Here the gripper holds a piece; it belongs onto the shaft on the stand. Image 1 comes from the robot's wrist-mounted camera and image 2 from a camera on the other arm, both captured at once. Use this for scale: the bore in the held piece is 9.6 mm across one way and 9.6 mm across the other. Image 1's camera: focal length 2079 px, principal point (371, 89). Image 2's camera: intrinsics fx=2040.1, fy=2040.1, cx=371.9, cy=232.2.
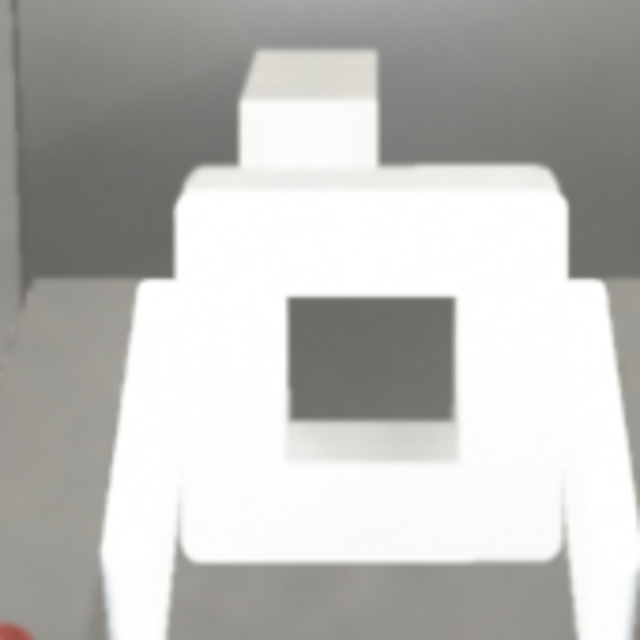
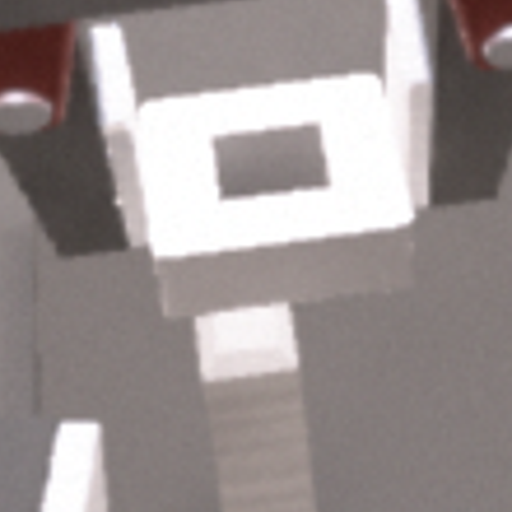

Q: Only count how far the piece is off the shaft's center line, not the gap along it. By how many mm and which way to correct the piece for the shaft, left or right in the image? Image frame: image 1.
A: 4 mm left
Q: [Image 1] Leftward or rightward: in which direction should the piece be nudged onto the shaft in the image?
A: Leftward
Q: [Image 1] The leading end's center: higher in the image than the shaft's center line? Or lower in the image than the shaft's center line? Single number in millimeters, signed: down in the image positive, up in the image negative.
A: +6
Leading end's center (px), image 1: (370, 341)
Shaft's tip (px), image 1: (308, 173)
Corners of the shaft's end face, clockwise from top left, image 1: (266, 132), (350, 132), (351, 214), (266, 214)
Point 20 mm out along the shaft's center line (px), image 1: (297, 252)
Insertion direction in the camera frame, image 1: [0.00, -0.18, 0.98]
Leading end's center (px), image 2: (278, 226)
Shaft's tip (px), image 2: (244, 329)
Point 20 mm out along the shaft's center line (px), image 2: (220, 157)
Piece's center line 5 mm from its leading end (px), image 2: (273, 179)
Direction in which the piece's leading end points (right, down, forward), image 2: [0.05, 0.77, 0.64]
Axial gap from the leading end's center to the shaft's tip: 17 mm
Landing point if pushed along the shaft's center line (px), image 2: (295, 368)
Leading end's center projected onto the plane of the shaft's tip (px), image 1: (370, 265)
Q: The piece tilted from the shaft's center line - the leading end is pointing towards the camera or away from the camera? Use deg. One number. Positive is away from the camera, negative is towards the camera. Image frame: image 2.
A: 0
